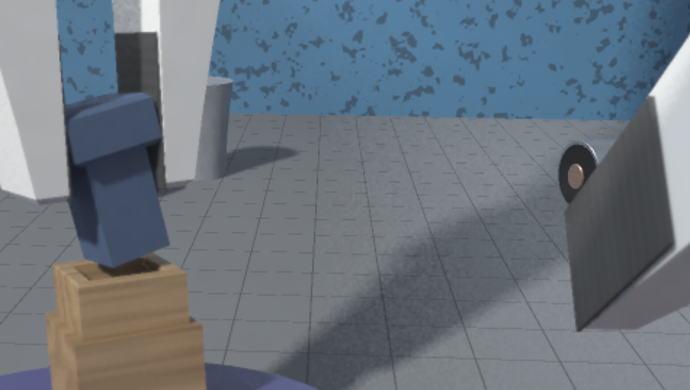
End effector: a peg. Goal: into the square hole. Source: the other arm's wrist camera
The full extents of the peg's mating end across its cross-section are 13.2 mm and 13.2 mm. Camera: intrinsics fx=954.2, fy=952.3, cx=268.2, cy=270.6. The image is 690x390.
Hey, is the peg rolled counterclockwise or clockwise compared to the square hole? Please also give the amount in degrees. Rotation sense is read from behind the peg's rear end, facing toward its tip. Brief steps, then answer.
Across its tip, its midline runs from (98, 263) to (154, 241)
Matched to the square hole, that would run from (95, 262) to (156, 242)
So it's rolled about 11° counterclockwise
Answer: counterclockwise, 11 deg
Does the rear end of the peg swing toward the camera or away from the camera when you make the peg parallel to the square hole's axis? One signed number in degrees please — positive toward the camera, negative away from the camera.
-3
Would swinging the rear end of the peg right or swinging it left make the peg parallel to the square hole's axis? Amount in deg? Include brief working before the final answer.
Tip at (126, 252)
30 mm back along its center line: (87, 106)
If it were straight, that would be at (116, 102)
The difference has a component of 28.8 px left
At about 5.23 px/mm, that's 28.8 / 5.23 = 5.5 mm
Its rear end leans asin(5.5 / 30) = 11° that way, so its tip points right
Answer: right, 11 deg
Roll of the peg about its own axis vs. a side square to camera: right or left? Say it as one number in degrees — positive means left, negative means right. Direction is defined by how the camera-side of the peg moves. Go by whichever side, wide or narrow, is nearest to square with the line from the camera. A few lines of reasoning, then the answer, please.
Across its tip, its midline runs from (98, 263) to (154, 241)
Square to the camera, that would run from (94, 260) to (158, 244)
So it's rolled about 24° right
Answer: -24
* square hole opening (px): (117, 267)
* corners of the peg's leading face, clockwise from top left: (84, 258), (139, 238), (170, 245), (113, 267)
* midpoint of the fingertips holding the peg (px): (99, 190)
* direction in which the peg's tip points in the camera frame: [0.20, 0.93, 0.31]
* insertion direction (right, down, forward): [0.03, 0.97, 0.24]
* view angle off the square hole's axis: 77 deg
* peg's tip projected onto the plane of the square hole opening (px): (127, 265)
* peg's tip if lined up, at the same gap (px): (116, 253)
